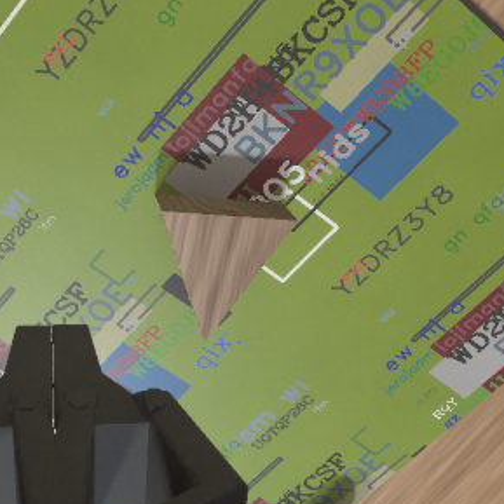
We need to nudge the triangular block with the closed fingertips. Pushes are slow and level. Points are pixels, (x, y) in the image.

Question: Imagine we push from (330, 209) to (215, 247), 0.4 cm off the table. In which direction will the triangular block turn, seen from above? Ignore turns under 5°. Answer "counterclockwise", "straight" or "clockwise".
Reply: counterclockwise
